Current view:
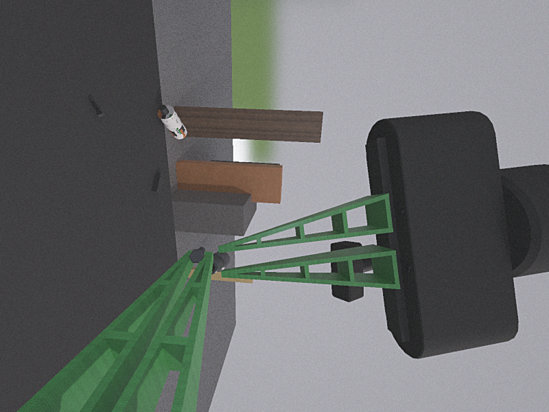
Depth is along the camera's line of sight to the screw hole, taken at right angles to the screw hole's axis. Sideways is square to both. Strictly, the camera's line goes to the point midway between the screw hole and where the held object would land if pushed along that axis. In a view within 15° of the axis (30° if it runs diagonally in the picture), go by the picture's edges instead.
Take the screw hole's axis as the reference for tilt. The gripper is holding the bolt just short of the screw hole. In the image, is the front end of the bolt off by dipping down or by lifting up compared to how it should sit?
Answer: up
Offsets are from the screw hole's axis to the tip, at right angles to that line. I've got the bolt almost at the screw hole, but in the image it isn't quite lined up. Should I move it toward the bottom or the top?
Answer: bottom
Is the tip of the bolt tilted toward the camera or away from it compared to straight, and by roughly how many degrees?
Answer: Away from the camera, 9°
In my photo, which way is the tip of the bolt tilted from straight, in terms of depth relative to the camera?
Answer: Away from the camera
